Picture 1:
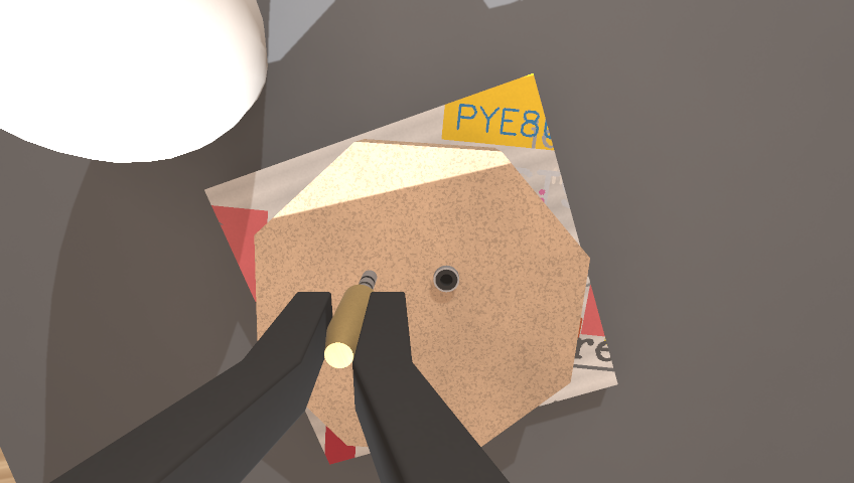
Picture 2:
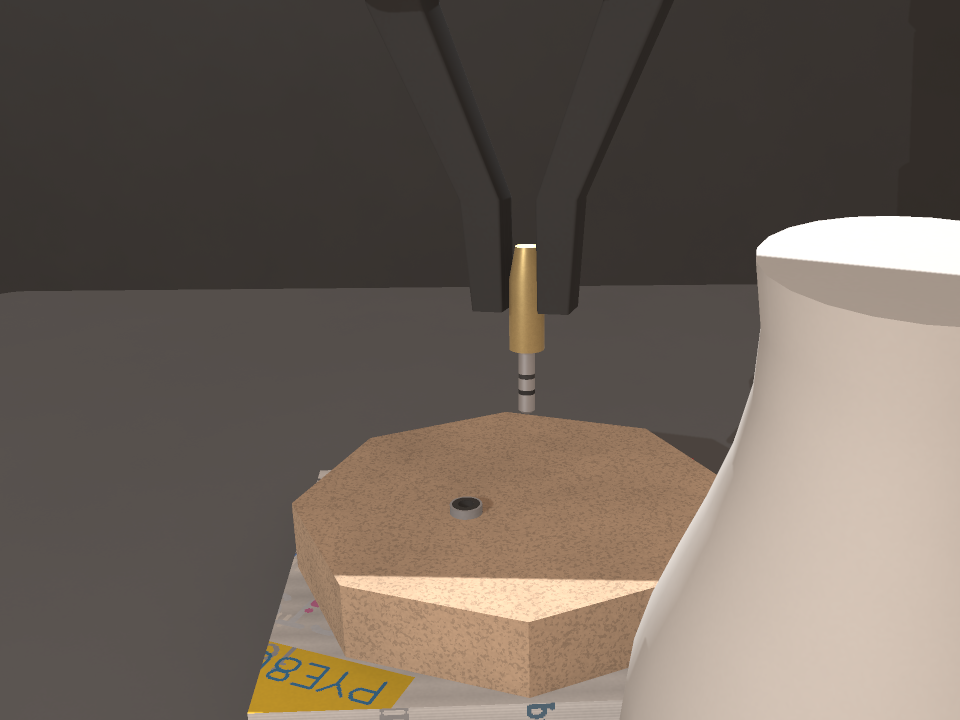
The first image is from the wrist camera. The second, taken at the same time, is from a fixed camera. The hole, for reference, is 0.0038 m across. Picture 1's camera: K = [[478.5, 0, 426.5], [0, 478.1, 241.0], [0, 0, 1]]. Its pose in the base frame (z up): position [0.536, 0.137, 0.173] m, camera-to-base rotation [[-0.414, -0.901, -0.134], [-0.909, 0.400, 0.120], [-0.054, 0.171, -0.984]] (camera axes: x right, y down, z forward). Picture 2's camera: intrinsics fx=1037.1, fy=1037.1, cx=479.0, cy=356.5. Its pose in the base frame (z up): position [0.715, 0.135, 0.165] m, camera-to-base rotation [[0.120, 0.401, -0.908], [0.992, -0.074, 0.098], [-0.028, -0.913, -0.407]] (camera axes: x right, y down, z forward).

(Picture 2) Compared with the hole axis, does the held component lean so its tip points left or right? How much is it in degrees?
1° left
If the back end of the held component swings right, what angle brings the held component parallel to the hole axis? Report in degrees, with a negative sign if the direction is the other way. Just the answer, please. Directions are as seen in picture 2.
-1
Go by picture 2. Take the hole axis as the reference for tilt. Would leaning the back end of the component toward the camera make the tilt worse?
No
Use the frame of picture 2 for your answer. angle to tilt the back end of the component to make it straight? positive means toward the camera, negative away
+2°
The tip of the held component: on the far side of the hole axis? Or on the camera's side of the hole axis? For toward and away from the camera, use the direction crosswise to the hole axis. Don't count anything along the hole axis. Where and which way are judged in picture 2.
camera's side
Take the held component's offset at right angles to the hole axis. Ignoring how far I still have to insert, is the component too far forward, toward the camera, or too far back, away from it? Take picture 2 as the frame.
It's too far forward.
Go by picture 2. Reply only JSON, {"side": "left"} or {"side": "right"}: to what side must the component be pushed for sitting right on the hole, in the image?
{"side": "left"}
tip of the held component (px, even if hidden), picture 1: [369, 276]
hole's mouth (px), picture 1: [446, 279]
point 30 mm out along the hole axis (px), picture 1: [448, 321]
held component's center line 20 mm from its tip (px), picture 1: [355, 313]
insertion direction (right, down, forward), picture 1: [0.03, -0.25, 0.97]
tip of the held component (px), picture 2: [526, 411]
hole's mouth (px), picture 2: [466, 503]
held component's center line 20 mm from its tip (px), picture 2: [526, 320]
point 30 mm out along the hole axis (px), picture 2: [461, 385]
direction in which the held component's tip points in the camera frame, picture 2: [0.01, 0.96, 0.29]
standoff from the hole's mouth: 29.9 mm
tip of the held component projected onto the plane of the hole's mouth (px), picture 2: [528, 535]
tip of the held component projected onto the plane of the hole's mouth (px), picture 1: [384, 243]
